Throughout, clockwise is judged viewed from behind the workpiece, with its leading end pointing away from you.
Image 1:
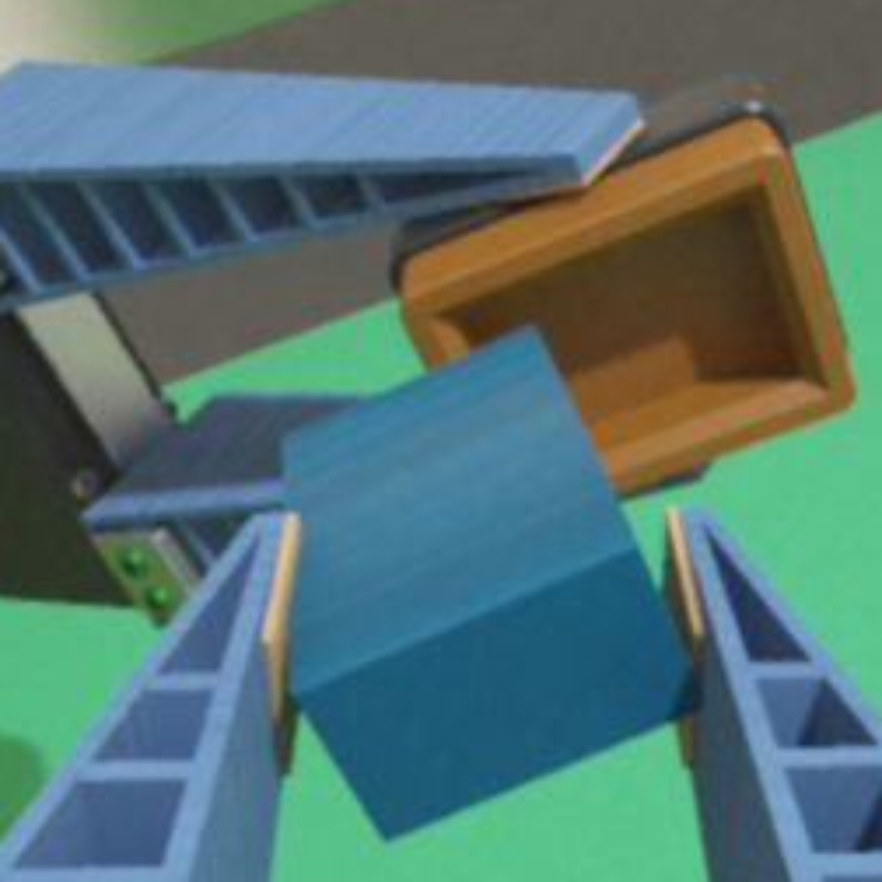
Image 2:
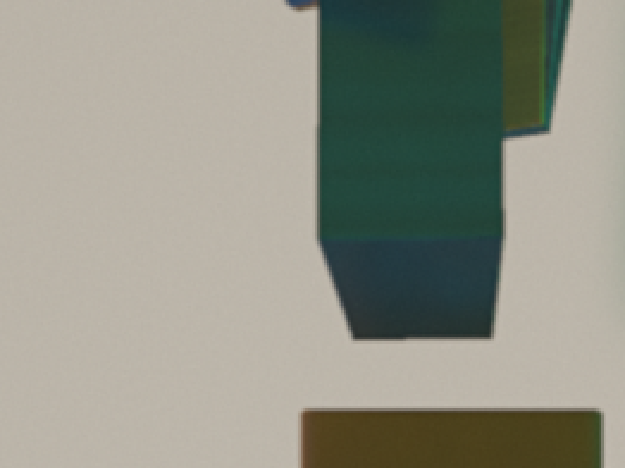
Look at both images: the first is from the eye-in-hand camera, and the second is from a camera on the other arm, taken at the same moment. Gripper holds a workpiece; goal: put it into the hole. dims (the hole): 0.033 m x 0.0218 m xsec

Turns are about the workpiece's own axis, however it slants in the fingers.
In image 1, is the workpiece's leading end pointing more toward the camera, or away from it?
Away
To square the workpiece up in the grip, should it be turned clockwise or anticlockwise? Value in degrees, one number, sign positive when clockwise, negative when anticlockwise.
22
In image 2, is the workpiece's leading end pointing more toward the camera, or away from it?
Toward
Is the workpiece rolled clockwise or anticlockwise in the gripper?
Anticlockwise
